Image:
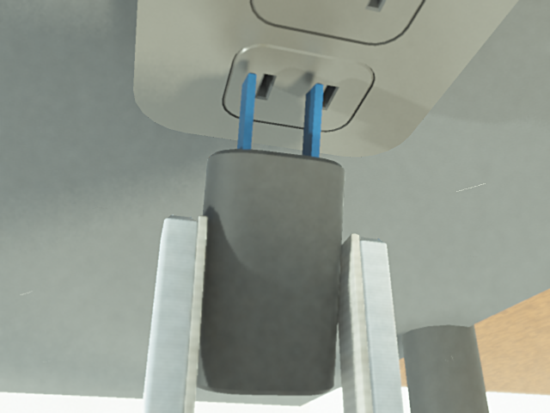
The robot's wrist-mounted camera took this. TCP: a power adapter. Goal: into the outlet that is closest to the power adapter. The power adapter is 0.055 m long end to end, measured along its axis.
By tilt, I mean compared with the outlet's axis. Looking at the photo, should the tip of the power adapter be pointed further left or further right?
It should be pointed further left.
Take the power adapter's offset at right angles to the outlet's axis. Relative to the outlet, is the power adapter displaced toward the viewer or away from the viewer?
Toward the viewer
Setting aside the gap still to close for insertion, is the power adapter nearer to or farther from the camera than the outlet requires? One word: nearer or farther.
nearer
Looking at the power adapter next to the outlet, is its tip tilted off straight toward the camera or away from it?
Its tip is tilted off toward the camera.
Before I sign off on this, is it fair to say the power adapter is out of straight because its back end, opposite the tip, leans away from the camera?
Yes
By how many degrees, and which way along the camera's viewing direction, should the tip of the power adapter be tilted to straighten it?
21° away from the camera
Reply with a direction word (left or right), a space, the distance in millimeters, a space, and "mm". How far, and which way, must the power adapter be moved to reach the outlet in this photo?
right 2.7 mm
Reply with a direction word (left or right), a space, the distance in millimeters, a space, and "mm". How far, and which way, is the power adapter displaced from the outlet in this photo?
left 2.7 mm
